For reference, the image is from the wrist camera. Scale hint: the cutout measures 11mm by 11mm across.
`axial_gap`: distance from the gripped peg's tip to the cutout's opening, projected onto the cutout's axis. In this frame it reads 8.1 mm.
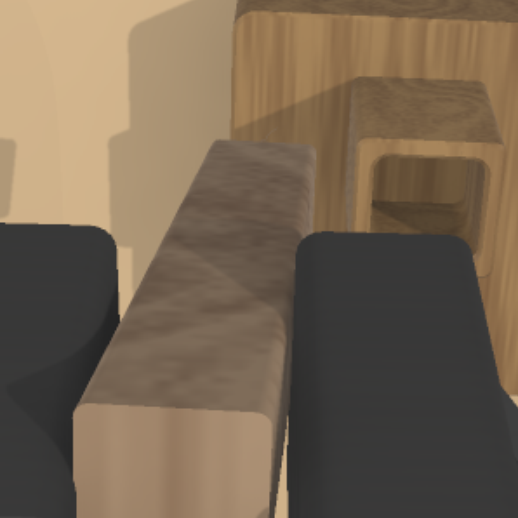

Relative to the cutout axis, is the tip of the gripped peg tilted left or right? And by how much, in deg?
Right, 1°
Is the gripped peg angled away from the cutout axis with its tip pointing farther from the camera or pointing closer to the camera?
Farther
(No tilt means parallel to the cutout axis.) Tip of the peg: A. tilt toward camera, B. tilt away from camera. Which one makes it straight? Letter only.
A
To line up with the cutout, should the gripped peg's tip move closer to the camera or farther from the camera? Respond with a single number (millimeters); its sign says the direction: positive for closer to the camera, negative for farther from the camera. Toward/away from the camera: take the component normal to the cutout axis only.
-7
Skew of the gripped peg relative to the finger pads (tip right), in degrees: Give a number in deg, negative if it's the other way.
+4
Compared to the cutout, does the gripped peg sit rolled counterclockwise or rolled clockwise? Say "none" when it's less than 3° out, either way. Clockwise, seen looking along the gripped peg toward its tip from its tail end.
none
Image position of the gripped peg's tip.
[262, 193]
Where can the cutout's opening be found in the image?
[426, 211]
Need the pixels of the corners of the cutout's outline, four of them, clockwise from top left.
[374, 157], [487, 162], [476, 263], [368, 258]
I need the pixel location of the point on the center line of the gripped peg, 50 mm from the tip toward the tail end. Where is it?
[204, 387]
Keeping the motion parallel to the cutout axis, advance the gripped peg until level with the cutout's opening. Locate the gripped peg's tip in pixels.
[264, 159]
